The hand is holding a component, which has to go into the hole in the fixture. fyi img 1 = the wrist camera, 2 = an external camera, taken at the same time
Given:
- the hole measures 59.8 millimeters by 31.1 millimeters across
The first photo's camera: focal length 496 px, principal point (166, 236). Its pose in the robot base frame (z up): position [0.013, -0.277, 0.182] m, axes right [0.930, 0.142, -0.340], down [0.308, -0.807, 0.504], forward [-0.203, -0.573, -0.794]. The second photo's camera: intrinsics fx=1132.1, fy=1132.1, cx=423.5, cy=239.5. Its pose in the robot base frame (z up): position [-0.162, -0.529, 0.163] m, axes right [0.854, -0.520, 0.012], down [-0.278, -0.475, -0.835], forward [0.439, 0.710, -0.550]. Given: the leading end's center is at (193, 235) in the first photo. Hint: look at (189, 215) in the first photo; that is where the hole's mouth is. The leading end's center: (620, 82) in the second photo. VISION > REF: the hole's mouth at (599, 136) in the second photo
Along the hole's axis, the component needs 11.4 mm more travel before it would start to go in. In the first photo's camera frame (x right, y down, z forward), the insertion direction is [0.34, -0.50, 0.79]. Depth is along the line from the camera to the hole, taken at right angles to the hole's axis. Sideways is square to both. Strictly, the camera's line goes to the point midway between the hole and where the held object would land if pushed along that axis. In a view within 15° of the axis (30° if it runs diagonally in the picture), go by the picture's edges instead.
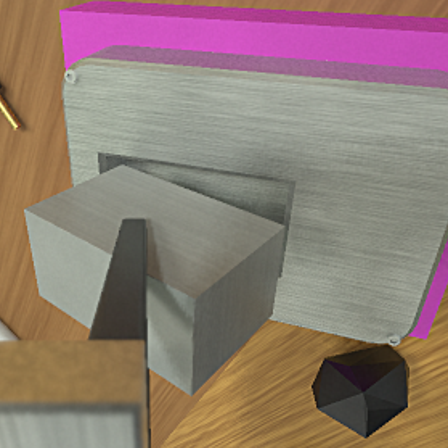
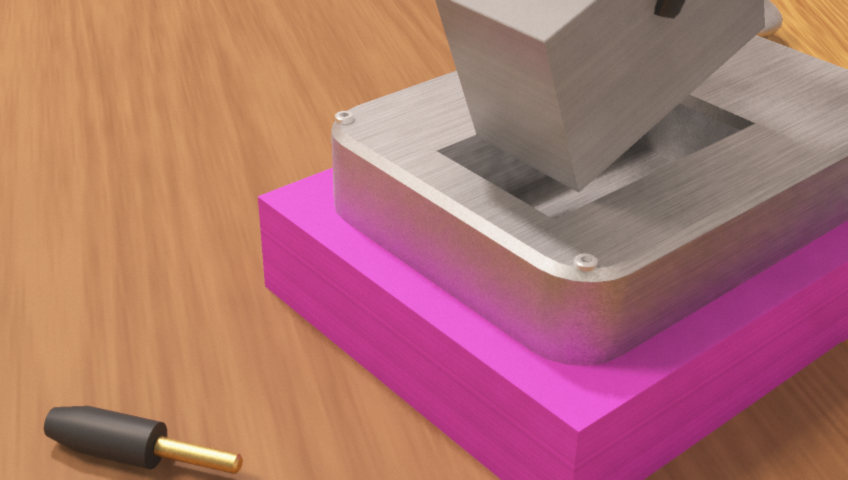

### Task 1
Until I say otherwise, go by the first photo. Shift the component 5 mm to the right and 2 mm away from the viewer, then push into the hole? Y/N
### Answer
No. That move goes the wrong way. Tilt the component's rear end 18° to the right and 9° toward the viewer, pivoting on its leading end. Move the component 5 mm to the left and 2 mm away from the viewer. Then guide it straight in.
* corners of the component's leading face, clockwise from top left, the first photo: (122, 164), (285, 225), (272, 314), (127, 242)
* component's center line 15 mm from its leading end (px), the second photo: (611, 27)
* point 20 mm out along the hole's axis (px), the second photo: (609, 51)
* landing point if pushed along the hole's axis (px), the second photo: (615, 129)
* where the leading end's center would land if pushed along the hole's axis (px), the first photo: (204, 217)
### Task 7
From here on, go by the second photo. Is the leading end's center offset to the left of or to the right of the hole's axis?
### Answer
right
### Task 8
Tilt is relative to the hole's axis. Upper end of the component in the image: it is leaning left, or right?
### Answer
left
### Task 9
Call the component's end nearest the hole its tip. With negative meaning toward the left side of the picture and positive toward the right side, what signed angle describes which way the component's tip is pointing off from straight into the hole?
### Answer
+13°
